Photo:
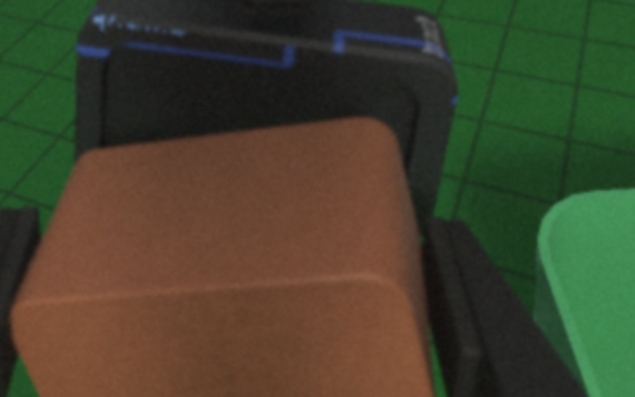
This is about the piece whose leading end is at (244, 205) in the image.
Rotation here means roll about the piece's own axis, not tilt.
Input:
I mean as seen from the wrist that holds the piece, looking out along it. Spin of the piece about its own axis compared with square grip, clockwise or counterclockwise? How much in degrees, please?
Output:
16° counterclockwise
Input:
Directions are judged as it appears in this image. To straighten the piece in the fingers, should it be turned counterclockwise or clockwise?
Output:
clockwise
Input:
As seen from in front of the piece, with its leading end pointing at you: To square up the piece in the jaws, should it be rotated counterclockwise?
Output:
yes
